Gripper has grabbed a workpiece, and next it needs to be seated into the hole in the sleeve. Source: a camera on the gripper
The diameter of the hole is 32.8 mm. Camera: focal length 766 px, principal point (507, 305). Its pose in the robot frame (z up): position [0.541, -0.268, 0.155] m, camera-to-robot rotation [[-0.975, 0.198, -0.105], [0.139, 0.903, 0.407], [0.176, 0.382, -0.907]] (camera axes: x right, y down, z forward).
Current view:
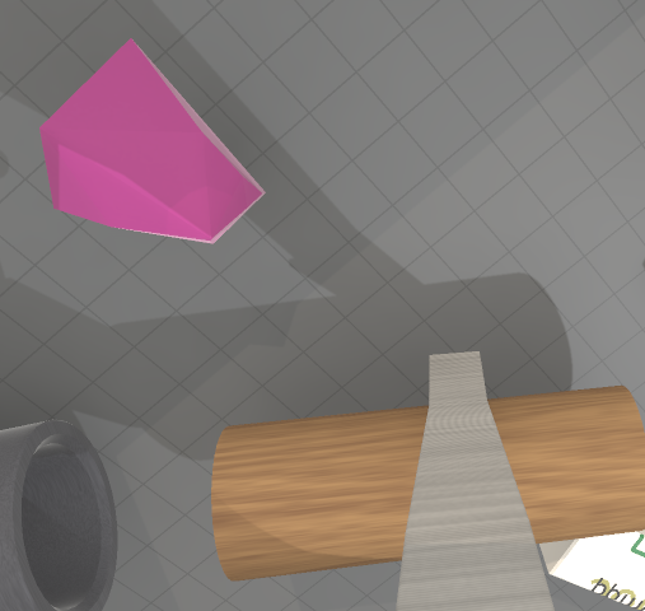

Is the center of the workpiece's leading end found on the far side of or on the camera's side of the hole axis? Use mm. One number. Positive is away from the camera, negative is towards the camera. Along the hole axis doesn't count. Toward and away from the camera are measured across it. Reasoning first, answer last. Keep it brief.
Tip at (233, 501), hole at (71, 522)
Gap along the axis ≈ 30.4 mm
Pushed straight in, it lands at (84, 534)
Its miss has a component of 11.8 px away from the camera
Scale that way ≈ 2.41 px/mm
Offset = 11.8 / 2.41 = 4.9 mm
=> 4.9

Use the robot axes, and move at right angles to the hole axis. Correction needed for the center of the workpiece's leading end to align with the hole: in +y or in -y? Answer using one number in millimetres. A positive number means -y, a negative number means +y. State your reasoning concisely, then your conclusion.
Move down in the image ≈ -3.1 mm, along [0.00, 0.83, 0.55]
Move away from the camera ≈ -4.9 mm, along [0.00, 0.55, -0.83]
y: -3.1 × 0.83 + -4.9 × 0.55 = -5.3 mm
=> 5.3

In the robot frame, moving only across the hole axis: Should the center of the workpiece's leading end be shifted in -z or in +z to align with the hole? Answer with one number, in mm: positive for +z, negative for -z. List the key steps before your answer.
Move down in the image ≈ -3.1 mm, along [0.00, 0.83, 0.55]
Move away from the camera ≈ -4.9 mm, along [0.00, 0.55, -0.83]
z: -3.1 × 0.55 + -4.9 × -0.83 = 2.4 mm
=> 2.4

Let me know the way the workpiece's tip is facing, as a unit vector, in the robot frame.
[0.99, -0.10, -0.04]

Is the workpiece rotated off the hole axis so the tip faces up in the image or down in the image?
up

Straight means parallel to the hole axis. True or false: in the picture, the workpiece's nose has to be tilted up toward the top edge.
False

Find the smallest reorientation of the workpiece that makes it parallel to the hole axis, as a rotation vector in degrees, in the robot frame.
[0, -3, 6]
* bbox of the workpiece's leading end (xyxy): [211, 426, 251, 580]
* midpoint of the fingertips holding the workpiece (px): (461, 443)
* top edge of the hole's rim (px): (62, 441)
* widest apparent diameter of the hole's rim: 165 px
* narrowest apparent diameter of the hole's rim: 81 px
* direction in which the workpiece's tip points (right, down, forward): [-0.99, 0.09, -0.11]
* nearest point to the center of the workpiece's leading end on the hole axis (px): (224, 488)
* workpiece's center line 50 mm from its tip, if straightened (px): (465, 450)
